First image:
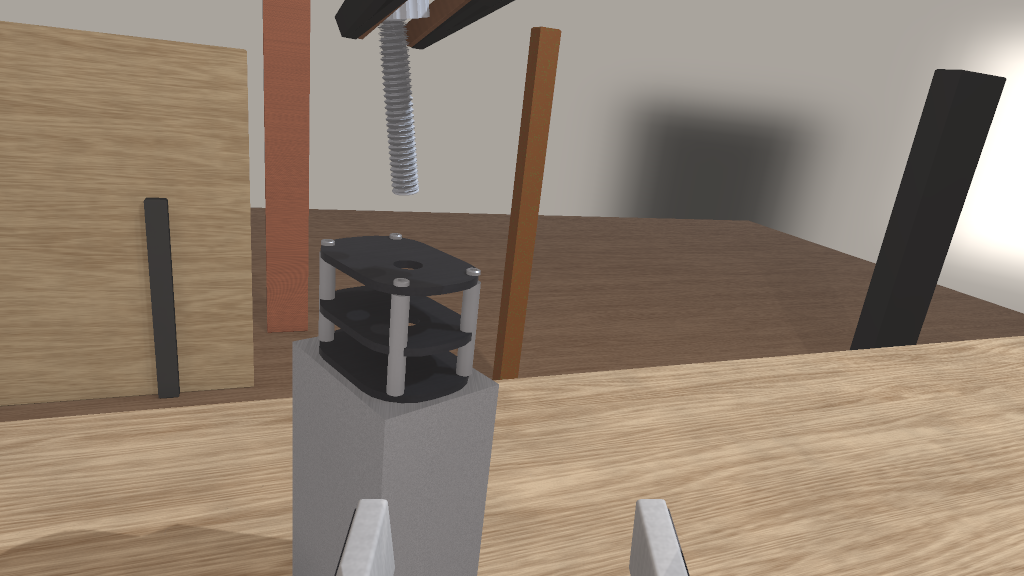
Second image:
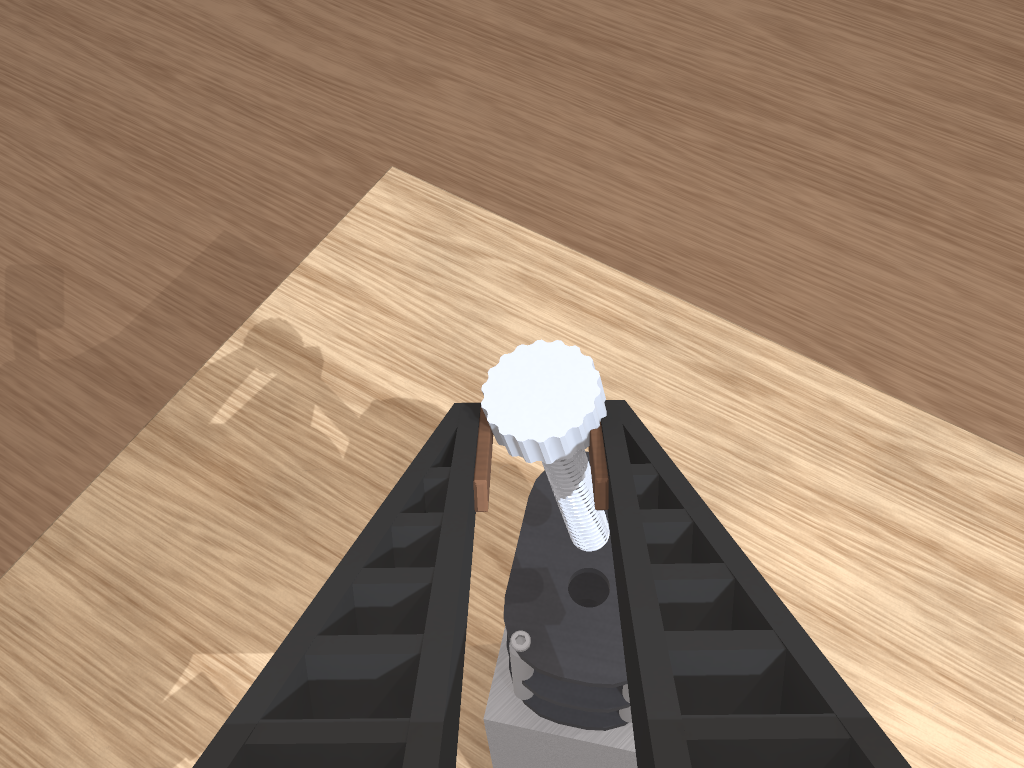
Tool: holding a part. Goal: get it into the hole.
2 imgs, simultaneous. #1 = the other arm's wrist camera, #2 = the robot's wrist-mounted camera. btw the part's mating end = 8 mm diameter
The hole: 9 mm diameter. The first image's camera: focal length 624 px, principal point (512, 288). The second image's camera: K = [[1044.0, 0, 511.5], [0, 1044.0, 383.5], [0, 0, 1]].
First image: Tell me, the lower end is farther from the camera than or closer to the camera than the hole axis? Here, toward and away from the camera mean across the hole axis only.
farther

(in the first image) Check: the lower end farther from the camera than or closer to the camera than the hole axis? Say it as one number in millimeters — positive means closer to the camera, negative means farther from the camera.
-1.5

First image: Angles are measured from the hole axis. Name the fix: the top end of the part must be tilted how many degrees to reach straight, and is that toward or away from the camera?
7 degrees away from the camera

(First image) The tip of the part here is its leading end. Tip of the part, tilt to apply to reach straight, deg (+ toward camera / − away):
7°

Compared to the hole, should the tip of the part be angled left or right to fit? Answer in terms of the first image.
Left.

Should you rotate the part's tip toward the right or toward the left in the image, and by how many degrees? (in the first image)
Toward the left, 7°

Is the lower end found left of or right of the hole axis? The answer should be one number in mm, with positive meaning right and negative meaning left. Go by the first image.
-1.9

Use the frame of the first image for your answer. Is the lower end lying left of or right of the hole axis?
left

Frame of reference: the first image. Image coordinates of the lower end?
(405, 191)

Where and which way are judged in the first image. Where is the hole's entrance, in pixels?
(408, 264)

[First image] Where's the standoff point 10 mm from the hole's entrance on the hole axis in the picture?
(410, 232)

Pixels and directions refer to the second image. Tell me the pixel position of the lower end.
(590, 534)

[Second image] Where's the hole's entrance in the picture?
(588, 587)

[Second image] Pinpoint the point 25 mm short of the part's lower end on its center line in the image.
(569, 474)

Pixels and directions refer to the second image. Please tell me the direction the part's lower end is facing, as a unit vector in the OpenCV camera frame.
[0.21, 0.54, 0.81]

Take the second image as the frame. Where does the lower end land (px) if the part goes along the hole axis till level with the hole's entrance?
(587, 576)

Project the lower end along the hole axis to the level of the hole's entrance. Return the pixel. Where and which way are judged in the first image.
(401, 262)

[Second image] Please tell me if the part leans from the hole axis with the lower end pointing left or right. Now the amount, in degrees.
10° right

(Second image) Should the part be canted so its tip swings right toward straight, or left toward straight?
Left

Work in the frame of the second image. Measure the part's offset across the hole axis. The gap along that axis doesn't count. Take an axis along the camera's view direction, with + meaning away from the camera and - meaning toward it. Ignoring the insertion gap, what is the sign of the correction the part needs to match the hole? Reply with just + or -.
-

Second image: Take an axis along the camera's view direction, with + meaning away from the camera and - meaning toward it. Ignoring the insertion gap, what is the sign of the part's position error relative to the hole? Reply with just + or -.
+
